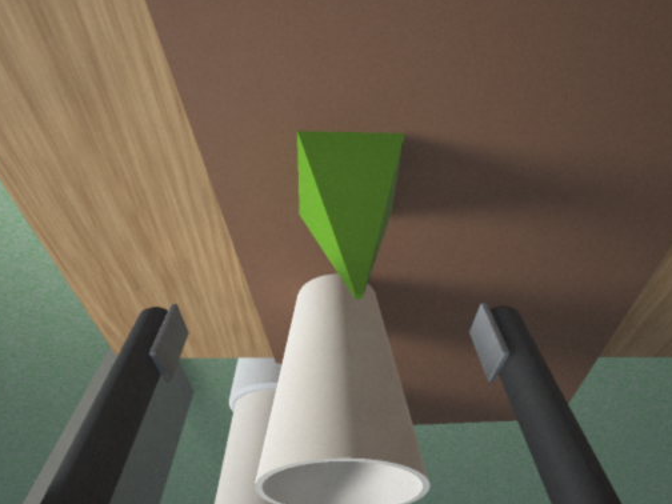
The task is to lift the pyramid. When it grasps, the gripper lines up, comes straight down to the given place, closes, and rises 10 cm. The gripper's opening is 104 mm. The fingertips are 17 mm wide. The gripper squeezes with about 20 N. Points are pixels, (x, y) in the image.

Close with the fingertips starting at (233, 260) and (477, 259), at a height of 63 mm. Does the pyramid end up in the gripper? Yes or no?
Yes
